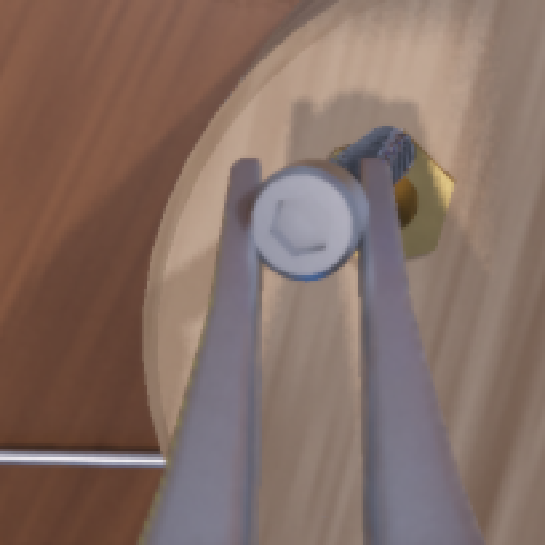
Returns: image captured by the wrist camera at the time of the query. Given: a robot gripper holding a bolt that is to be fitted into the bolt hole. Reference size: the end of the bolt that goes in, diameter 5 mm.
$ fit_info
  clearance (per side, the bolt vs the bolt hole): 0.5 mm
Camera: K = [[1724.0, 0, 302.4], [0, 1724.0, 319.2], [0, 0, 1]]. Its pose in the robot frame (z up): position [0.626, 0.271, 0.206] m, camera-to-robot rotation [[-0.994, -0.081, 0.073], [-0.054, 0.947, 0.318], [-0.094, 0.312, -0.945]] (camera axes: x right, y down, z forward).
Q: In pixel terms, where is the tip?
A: x=387, y=153
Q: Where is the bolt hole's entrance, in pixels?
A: x=385, y=201
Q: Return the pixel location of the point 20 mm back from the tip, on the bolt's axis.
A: x=349, y=185
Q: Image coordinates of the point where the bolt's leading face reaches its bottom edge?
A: x=387, y=180
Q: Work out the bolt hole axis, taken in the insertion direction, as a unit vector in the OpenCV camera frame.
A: [0.09, -0.31, 0.95]
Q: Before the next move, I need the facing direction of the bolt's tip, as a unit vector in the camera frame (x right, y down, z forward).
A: [0.19, -0.21, 0.96]
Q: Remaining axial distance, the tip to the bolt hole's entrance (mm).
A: Unclear when looking along the axis: roughly 1 to 17 mm. A look from the side would help.
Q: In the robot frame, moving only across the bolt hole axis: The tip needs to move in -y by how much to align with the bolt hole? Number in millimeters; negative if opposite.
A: -5.6
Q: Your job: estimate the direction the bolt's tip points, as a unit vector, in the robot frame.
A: [-0.11, 0.09, -0.99]
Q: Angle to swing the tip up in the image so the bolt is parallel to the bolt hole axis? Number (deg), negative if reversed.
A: 5
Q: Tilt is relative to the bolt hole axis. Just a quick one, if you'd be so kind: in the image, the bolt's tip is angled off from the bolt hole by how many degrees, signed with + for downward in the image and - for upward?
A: +5°
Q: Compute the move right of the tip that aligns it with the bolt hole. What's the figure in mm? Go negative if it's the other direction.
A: -0.4
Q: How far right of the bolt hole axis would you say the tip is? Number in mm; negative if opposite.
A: 0.4
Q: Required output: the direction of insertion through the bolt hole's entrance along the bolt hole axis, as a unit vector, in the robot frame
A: [0.00, 0.00, -1.00]
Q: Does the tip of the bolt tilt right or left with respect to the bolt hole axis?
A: right
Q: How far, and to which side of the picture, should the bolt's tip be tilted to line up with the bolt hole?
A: 6° to the left
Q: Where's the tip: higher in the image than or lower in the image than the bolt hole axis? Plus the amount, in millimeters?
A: higher, 5.6 mm
